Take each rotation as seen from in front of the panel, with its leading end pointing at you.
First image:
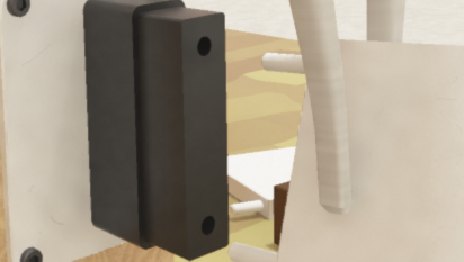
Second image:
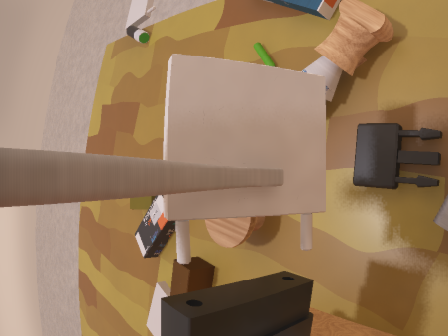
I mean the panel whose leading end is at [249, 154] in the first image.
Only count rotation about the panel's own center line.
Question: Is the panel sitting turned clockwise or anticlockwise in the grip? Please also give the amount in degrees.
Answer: 24 degrees anticlockwise
